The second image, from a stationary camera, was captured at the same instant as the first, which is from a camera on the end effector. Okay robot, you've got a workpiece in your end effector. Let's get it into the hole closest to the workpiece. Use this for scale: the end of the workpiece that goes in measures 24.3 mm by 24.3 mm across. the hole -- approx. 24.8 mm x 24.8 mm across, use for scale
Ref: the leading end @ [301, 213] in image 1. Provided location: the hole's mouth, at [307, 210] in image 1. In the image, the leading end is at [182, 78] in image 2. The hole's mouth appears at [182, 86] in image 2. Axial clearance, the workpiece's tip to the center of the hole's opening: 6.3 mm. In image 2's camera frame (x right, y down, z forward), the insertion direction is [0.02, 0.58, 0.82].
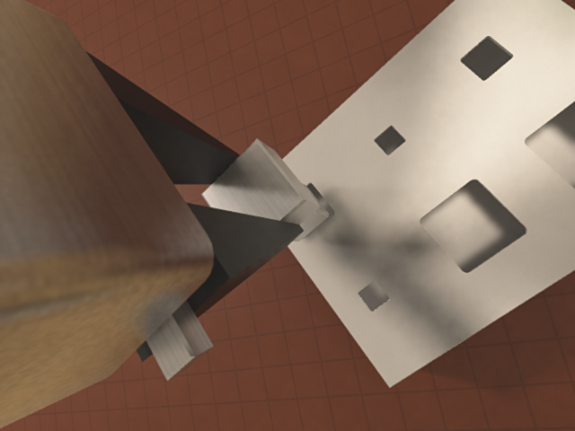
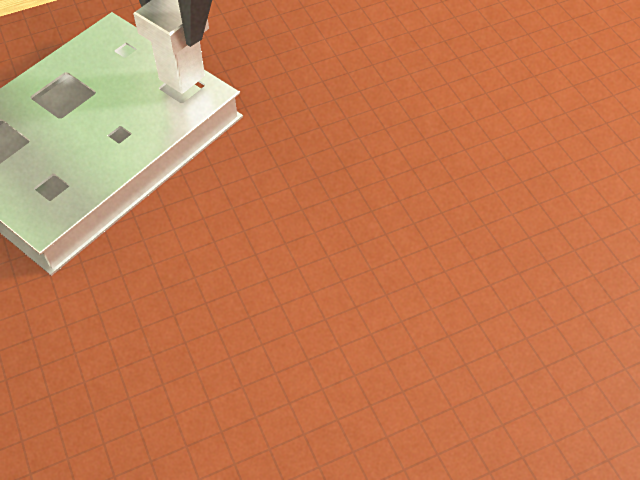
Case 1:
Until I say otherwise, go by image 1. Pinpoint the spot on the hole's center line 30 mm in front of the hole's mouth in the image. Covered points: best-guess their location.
[289, 204]
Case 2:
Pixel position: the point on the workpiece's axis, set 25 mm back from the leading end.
[285, 207]
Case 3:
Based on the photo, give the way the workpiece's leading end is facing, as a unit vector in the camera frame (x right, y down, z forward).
[0.37, 0.10, 0.92]
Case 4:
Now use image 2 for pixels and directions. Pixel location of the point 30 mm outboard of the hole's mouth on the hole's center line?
[175, 55]
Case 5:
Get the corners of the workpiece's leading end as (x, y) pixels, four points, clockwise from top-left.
[160, 79], [181, 63], [203, 76], [182, 93]
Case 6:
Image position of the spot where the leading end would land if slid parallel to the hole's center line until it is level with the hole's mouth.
[183, 84]
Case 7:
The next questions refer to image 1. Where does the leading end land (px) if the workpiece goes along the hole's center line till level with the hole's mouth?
[305, 214]
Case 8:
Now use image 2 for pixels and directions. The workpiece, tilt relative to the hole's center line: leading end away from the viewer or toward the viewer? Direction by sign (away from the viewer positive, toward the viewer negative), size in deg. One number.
1
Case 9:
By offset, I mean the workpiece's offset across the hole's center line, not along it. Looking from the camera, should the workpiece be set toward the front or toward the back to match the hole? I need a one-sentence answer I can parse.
It should be set toward the front.
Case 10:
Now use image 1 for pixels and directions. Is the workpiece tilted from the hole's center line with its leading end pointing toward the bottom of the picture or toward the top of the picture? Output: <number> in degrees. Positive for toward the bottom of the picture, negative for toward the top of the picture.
1
